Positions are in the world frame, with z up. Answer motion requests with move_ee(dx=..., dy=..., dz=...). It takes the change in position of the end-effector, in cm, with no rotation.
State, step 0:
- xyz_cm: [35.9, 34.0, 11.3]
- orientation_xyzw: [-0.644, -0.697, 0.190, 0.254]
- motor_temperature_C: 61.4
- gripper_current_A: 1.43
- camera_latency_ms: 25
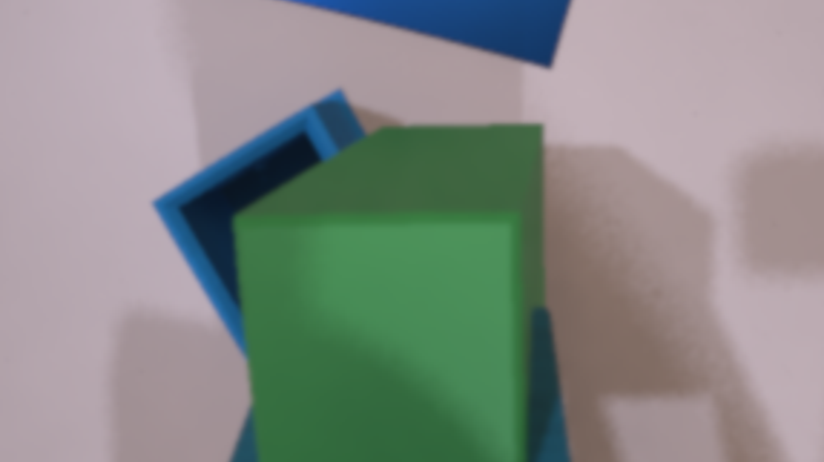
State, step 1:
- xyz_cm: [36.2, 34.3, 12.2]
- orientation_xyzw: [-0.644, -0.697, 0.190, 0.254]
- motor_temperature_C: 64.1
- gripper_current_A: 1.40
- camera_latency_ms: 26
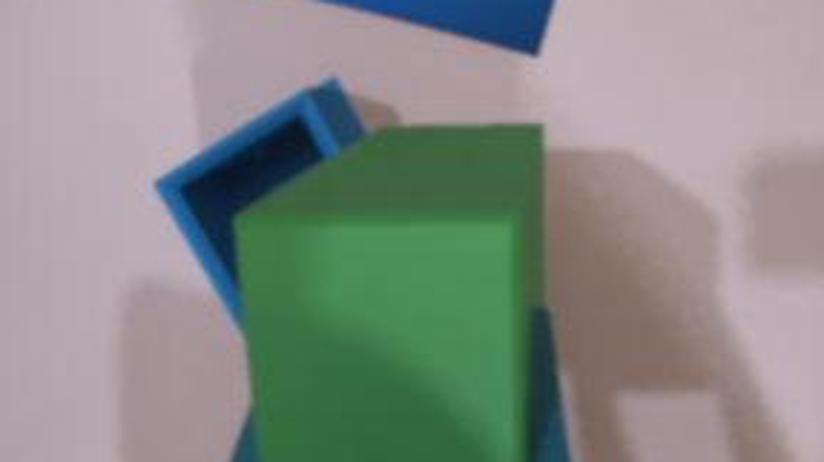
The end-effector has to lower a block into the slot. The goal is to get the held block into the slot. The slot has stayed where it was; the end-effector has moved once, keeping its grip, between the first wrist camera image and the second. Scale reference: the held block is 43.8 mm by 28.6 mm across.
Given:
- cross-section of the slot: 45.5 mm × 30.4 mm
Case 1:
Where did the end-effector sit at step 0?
[35.9, 34.0, 11.3]

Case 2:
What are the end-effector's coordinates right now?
[36.2, 34.3, 12.2]
